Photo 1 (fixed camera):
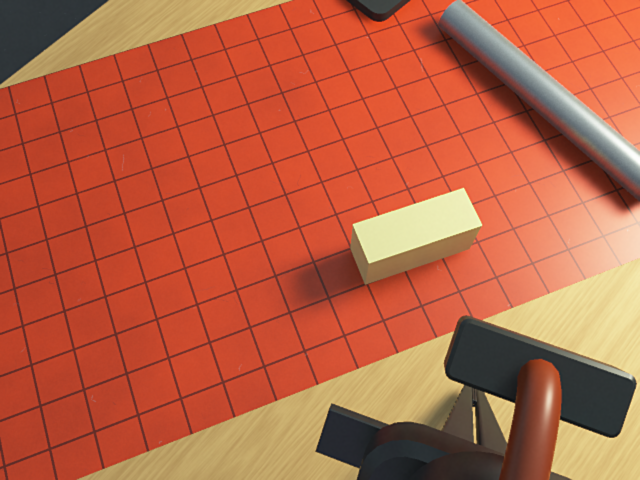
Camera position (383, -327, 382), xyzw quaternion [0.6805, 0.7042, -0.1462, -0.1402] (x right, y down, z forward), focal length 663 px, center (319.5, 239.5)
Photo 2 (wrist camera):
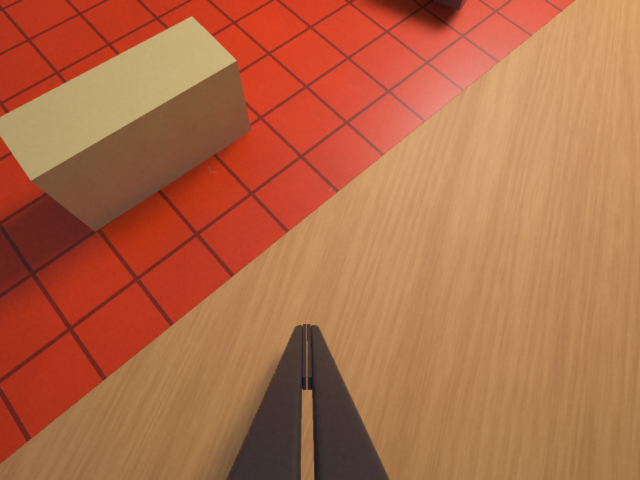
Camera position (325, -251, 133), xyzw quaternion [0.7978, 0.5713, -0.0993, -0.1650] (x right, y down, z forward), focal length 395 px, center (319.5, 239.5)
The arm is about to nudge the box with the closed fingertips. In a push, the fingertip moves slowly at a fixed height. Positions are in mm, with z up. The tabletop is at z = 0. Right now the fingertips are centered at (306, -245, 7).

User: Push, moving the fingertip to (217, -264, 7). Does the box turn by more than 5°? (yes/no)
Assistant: yes

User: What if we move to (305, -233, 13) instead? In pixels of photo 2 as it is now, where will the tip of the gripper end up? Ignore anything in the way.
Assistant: (342, 310)

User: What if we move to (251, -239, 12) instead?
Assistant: (272, 173)

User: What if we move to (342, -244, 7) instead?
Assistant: (347, 450)

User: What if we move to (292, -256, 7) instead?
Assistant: (260, 300)
